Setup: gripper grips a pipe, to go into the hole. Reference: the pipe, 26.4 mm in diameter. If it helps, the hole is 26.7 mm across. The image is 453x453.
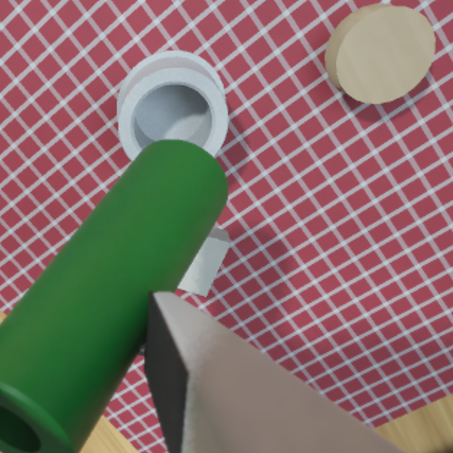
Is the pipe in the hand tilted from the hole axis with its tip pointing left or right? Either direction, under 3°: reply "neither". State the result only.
Right
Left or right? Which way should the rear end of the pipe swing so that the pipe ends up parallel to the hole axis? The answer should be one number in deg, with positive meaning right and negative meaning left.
22
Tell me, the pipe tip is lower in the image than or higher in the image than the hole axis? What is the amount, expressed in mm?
Lower, 2 mm
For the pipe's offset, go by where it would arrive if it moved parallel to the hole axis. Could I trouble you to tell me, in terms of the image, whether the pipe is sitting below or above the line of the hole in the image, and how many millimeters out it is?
Below, 2 mm
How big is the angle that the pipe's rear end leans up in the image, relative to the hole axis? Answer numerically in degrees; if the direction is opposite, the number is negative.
-16
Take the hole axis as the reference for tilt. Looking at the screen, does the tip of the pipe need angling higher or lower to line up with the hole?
Lower
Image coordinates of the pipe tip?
x=178, y=184
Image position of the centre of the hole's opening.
x=172, y=125
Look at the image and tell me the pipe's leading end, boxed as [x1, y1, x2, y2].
[133, 138, 228, 226]
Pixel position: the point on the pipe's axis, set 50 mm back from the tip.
x=90, y=311
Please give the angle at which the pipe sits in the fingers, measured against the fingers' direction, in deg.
40°
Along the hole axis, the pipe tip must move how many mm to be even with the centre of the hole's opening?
Can't tell exactly from nearly end-on: about 46 to 69 mm. A look from the side would help.
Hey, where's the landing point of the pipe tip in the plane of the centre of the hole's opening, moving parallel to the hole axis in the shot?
x=172, y=130
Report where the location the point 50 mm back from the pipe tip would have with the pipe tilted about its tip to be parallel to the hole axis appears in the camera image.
x=189, y=269
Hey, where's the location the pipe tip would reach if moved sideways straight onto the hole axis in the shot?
x=179, y=177
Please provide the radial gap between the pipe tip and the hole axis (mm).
2 mm
